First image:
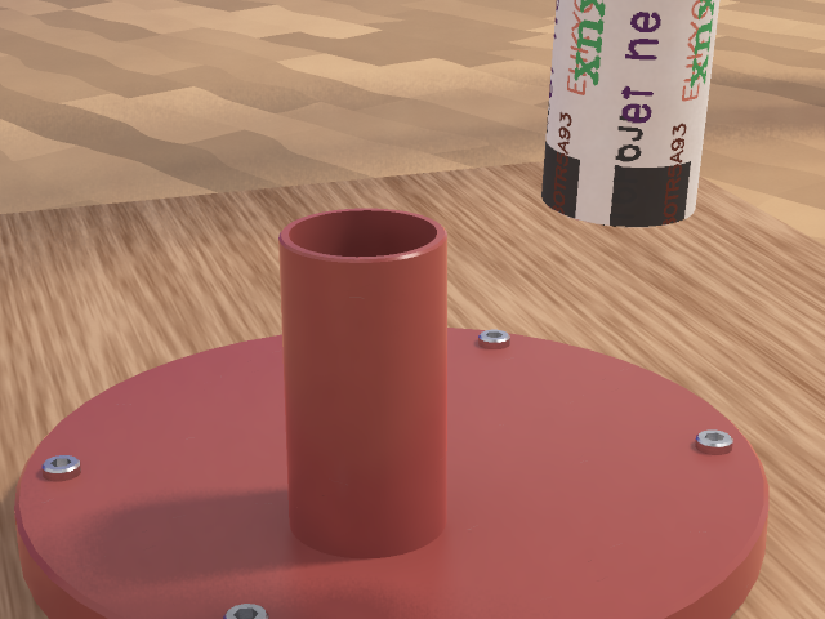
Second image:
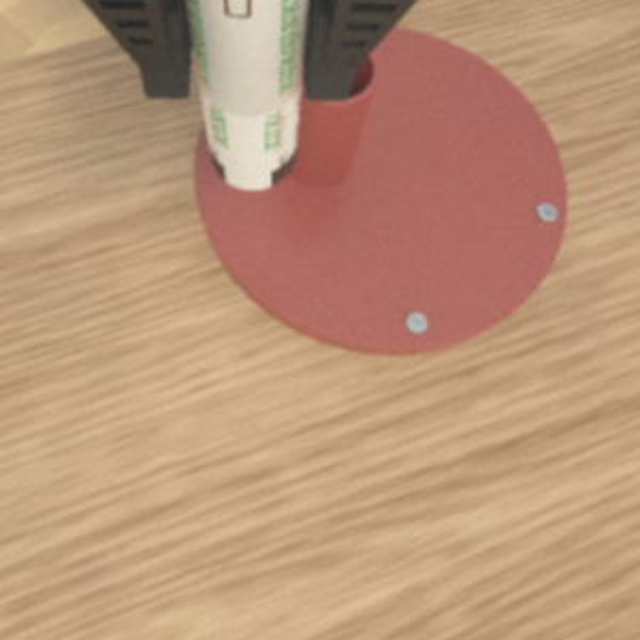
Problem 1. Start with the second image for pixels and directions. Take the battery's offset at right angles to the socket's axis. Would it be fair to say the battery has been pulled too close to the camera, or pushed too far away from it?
pulled

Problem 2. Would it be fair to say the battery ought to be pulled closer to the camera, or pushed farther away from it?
pushed

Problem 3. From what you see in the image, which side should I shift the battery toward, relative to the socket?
The right

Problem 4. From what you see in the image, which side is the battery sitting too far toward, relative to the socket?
The left

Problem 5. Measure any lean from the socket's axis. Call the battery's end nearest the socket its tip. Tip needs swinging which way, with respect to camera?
Toward the camera.

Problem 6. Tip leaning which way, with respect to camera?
Away from the camera.

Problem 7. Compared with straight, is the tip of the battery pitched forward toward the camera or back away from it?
The tip is pitched back away from the camera.
